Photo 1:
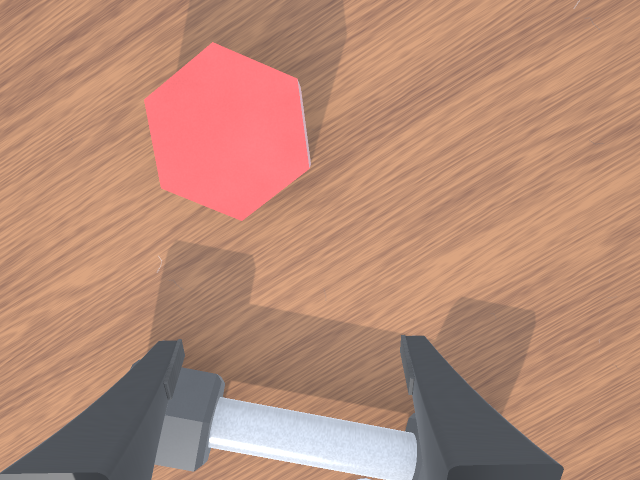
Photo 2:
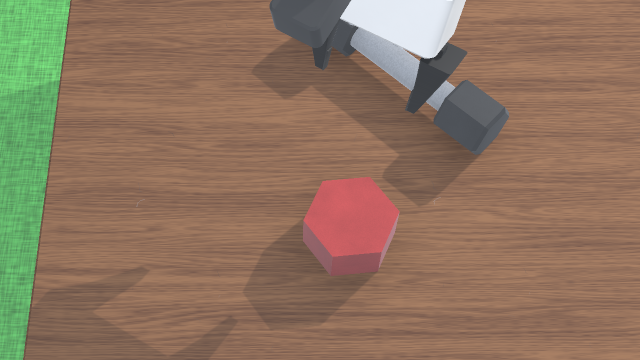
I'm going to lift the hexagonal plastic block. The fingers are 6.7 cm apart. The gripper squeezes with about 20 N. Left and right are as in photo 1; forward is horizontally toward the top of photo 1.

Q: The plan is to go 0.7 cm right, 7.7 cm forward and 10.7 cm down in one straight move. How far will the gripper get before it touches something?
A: About 8.2 cm
